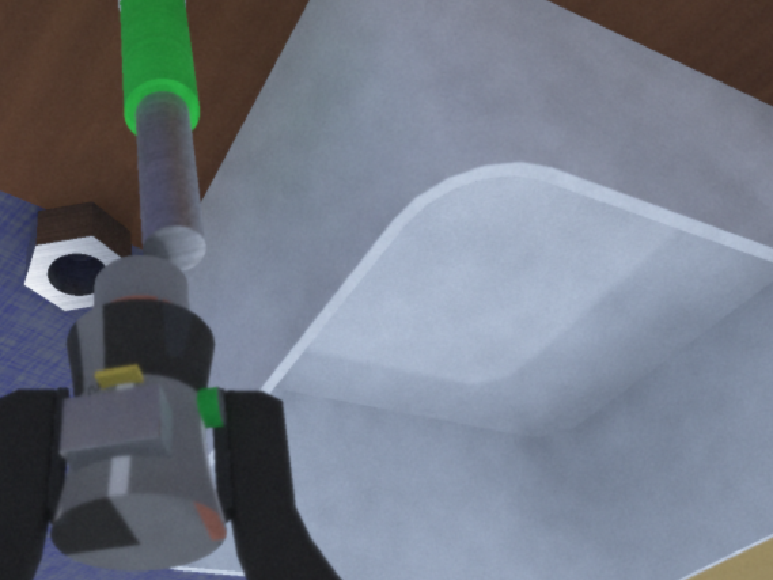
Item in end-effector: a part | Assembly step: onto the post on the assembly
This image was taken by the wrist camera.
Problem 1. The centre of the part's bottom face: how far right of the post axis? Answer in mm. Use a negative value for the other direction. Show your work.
Leading end at [141, 287], post at [174, 249]
Gap along the axis ≈ 3.0 mm
Pushed straight on, it lands at [141, 273]
Its miss has a component of 34.9 px left
Scale that way ≈ 6.59 px/mm
Offset = 34.9 / 6.59 = 5.3 mm
Final answer: -5.3
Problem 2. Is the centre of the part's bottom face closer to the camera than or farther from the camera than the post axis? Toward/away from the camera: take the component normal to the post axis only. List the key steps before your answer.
Leading end at [141, 287], post at [174, 249]
Gap along the axis ≈ 3.0 mm
Pushed straight on, it lands at [141, 273]
Its miss has a component of 21.3 px farther from the camera
Scale that way ≈ 4.7 px/mm
Offset = 21.3 / 4.7 = 4.5 mm
Final answer: Farther
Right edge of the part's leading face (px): [188, 285]
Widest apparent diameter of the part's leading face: 93 px
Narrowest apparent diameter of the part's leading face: 64 px
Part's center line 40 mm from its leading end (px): [139, 529]
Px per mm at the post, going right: 6.7
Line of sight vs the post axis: 44°
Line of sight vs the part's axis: 47°
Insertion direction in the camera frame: [-0.10, -0.79, 0.61]
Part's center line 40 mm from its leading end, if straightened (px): [154, 528]
